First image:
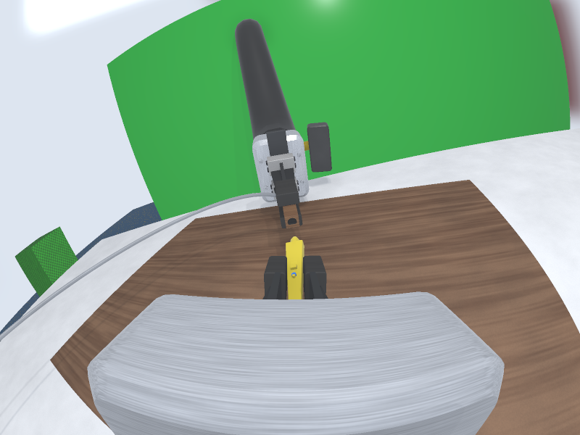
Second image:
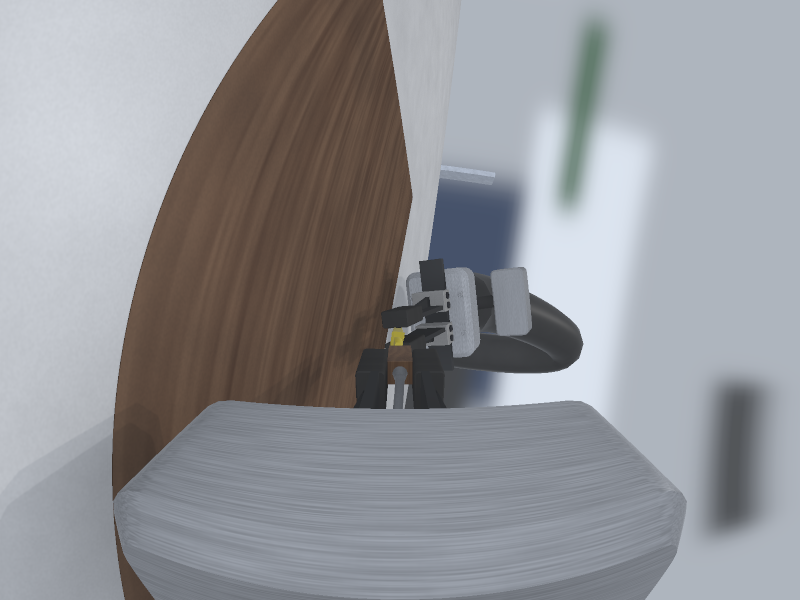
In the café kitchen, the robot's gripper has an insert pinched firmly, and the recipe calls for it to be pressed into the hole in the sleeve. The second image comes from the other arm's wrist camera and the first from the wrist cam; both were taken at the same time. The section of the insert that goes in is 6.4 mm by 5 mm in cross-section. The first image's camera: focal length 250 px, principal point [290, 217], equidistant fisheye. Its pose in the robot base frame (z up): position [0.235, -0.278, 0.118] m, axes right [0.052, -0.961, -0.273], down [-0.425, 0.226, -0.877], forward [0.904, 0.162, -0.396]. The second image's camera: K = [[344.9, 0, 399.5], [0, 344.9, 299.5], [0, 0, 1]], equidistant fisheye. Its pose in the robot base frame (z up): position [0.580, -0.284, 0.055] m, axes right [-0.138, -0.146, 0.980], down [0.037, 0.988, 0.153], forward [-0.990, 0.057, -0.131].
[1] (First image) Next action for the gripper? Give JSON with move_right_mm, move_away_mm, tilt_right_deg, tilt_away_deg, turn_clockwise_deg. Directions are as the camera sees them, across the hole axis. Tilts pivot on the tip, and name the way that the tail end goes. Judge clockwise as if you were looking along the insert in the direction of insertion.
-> {"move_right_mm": 0.3, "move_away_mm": -1.8, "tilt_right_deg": 6, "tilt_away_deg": 0, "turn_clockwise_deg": 7}
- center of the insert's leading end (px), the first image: [294, 238]
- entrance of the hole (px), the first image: [292, 221]
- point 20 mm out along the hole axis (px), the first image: [295, 237]
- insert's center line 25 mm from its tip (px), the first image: [295, 261]
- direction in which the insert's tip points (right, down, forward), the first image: [0.01, -0.54, 0.84]
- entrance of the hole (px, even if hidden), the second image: [400, 355]
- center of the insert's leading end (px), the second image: [396, 344]
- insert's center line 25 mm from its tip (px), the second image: [397, 337]
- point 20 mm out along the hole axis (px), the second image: [400, 343]
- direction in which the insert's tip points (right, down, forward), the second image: [0.00, 0.06, -1.00]
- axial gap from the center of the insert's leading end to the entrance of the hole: 18.7 mm
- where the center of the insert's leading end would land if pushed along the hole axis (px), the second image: [396, 356]
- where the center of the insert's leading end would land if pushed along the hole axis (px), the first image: [292, 223]
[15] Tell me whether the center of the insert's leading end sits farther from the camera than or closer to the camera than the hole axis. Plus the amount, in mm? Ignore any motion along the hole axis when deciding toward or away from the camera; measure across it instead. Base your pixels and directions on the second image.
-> 0.3 mm farther
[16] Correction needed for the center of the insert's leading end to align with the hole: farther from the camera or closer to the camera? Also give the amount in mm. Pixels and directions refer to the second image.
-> 0.3 mm closer
